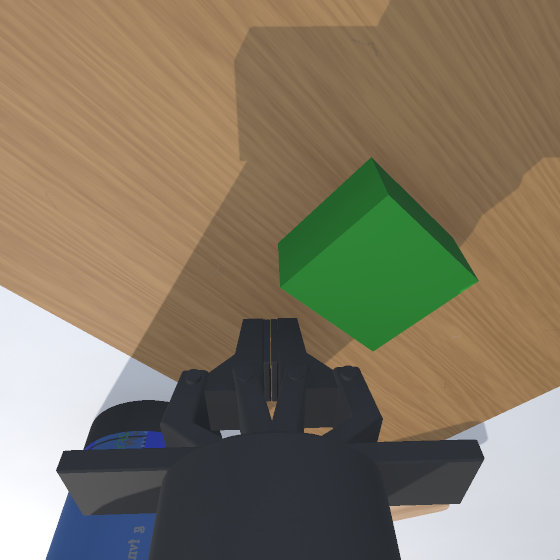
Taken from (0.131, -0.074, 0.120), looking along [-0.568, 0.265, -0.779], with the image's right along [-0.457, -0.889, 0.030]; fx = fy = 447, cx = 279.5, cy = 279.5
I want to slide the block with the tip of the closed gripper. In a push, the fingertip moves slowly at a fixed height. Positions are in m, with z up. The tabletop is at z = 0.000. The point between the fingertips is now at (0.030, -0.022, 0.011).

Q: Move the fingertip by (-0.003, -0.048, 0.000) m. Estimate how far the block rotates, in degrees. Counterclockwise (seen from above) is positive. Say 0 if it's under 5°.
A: 43

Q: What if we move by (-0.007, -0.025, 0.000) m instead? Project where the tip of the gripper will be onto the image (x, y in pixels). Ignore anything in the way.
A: (343, 327)

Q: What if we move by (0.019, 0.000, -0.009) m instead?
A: (243, 285)

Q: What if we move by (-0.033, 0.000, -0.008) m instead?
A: (308, 374)

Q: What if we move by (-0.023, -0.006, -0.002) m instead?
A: (311, 366)
